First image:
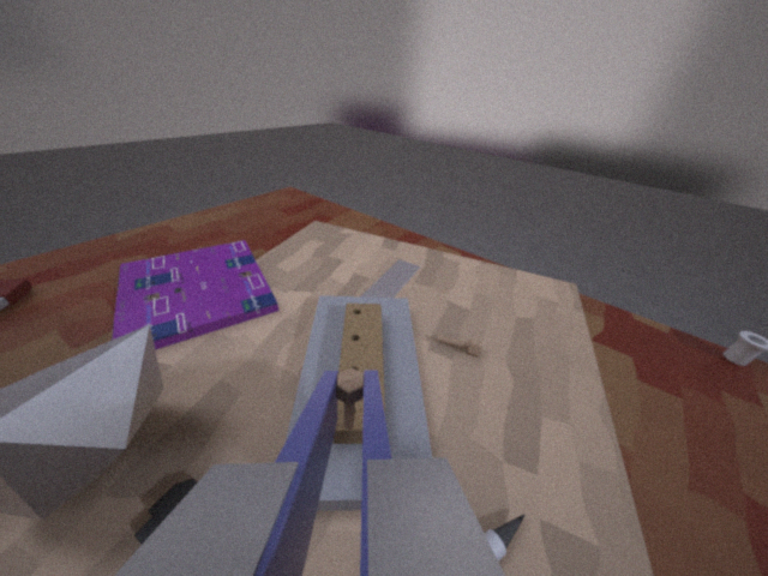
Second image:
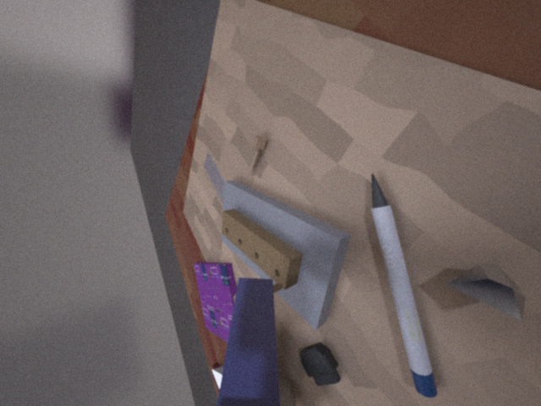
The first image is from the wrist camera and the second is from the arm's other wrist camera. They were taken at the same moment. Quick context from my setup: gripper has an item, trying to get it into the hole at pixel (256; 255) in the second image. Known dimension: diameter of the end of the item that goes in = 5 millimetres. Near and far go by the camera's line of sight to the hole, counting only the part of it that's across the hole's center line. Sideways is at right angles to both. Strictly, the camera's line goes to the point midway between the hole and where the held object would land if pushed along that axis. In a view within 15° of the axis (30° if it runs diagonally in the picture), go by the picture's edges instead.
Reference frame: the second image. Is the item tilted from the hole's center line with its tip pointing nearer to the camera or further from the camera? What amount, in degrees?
Hard to tell from this view: probably between 9° nearer and 24° further. I'd look again from closer, or from another side.
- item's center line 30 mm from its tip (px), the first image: (350, 384)
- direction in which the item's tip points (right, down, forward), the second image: [0.80, -0.07, 0.60]
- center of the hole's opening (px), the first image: (353, 369)
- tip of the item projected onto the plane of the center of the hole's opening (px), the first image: (348, 433)
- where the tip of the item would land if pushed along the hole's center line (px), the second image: (287, 282)
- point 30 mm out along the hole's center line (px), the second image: (224, 267)
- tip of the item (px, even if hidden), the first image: (348, 426)
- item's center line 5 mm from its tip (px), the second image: (274, 288)
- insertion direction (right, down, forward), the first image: [-0.07, 0.80, 0.59]
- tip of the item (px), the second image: (280, 286)
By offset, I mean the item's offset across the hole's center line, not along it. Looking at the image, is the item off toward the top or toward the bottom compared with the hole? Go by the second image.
It's off toward the bottom of the image.
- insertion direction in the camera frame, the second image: [0.75, -0.12, 0.65]
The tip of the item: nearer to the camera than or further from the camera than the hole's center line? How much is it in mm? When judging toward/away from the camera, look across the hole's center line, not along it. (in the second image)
nearer, 26 mm
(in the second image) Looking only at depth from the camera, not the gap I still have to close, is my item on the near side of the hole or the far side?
It's on the near side.
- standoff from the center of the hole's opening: 7 mm
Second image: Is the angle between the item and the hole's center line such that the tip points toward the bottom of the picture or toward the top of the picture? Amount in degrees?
Hard to tell from this view: somewhere between 21° up and 11° down. A closer look or another angle would help.
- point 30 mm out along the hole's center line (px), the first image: (353, 334)
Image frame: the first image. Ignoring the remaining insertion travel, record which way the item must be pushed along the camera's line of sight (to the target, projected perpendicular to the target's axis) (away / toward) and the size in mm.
Away, 37 mm
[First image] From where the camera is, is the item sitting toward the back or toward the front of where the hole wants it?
front
